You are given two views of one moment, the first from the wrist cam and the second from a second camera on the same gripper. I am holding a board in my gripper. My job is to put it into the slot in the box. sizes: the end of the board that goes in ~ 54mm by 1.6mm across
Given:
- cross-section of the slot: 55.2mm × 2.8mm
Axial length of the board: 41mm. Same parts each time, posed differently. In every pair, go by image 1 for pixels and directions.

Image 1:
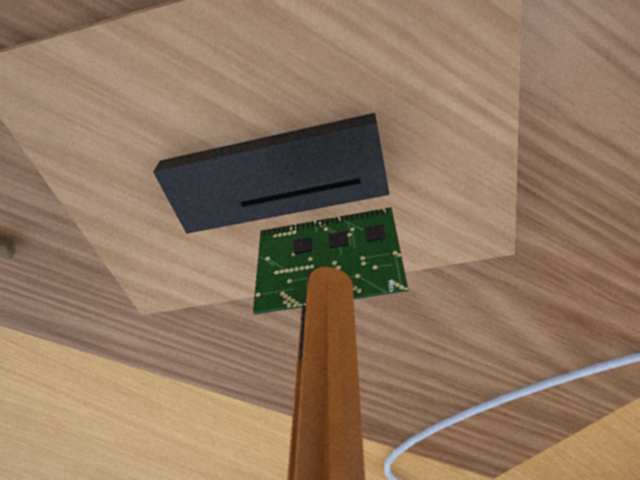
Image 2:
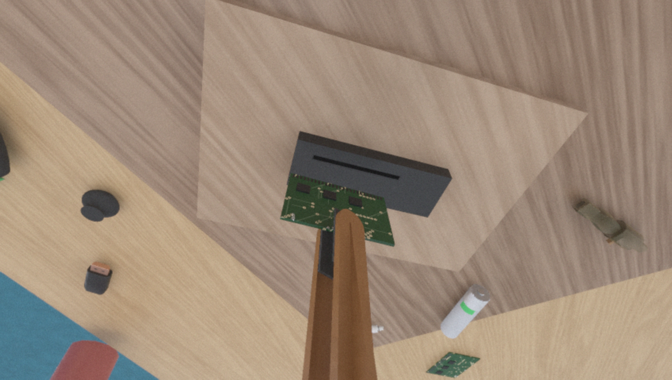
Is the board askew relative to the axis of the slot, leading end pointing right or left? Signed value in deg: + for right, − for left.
-3

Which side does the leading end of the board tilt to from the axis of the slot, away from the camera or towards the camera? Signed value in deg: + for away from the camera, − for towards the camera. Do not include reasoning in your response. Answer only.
-7

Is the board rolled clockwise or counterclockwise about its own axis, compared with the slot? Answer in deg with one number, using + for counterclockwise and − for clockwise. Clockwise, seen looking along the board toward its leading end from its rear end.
-1

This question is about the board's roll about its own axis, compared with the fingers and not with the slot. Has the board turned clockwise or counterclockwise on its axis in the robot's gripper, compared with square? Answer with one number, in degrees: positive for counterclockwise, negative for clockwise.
24
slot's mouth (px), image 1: [299, 193]
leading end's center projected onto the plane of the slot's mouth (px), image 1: [325, 189]
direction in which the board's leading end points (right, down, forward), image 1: [-0.03, -0.72, 0.70]
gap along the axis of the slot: 22.8 mm

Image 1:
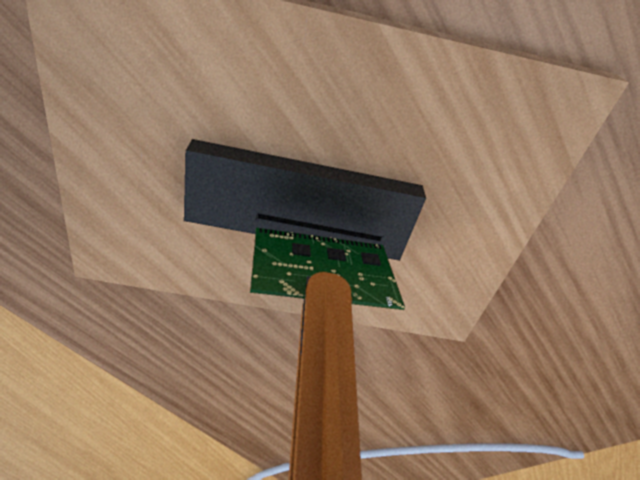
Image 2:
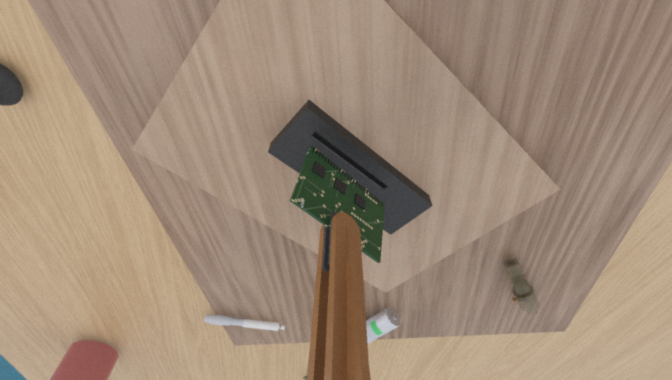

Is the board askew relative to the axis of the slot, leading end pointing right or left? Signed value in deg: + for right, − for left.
-6

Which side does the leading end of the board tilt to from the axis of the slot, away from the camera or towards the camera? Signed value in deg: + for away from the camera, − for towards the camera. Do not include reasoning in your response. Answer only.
7

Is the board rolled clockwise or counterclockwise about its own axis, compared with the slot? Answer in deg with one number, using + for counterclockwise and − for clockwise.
0

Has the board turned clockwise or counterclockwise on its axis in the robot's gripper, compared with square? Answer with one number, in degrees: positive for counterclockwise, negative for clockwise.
0
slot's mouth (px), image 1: [320, 228]
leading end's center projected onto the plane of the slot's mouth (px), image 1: [321, 224]
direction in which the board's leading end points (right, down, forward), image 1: [-0.07, -0.52, 0.85]
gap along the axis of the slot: 9.6 mm
